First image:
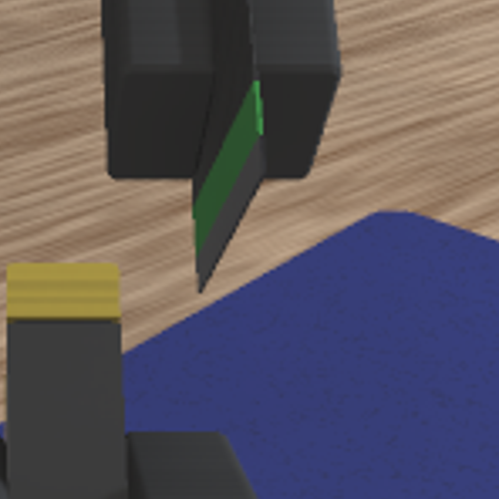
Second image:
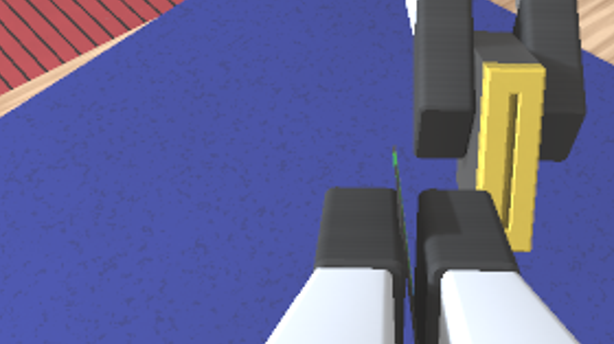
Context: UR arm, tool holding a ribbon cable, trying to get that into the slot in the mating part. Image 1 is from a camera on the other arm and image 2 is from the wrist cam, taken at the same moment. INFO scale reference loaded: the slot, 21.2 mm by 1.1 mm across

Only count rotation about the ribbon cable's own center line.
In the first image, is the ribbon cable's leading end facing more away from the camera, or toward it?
toward
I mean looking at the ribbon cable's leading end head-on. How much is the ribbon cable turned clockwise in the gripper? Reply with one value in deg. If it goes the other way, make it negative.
9
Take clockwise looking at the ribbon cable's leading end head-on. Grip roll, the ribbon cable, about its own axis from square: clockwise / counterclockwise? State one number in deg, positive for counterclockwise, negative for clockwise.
-9
